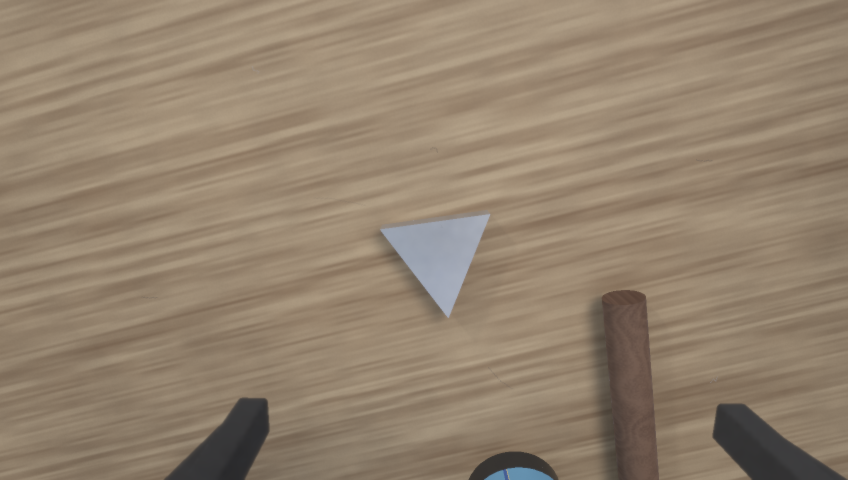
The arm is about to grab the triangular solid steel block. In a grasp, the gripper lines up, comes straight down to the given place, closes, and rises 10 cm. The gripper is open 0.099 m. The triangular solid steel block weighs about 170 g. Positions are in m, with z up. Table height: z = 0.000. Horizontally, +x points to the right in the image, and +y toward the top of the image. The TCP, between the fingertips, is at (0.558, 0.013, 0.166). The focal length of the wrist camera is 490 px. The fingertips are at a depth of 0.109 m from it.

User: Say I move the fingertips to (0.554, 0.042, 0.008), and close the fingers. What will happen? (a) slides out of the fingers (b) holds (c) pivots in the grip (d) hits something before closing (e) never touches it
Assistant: e
